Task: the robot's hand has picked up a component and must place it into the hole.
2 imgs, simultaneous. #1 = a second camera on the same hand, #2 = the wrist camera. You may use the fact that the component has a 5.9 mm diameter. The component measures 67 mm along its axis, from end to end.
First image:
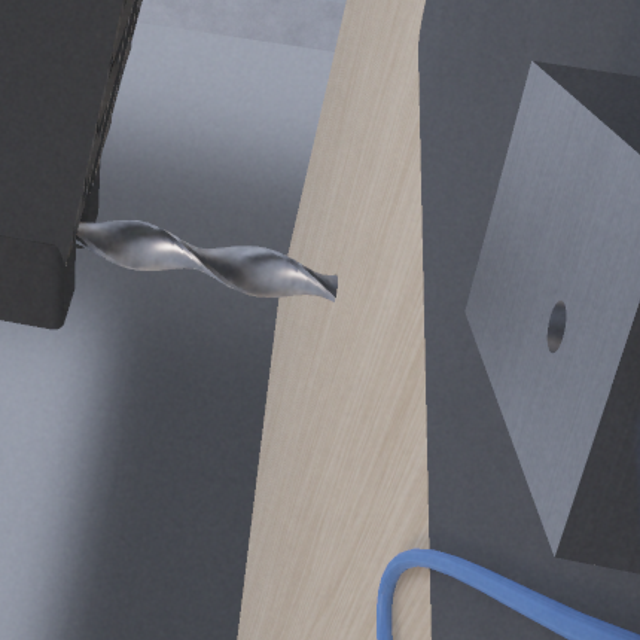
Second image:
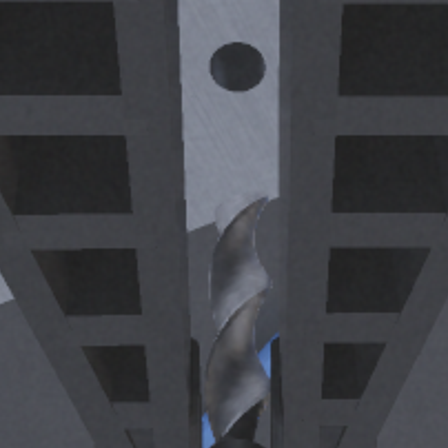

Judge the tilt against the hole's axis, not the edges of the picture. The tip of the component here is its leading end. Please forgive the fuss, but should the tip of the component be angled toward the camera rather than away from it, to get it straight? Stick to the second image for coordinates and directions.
Yes

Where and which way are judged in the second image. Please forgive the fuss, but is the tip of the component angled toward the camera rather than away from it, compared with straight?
No

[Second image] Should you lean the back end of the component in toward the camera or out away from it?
away
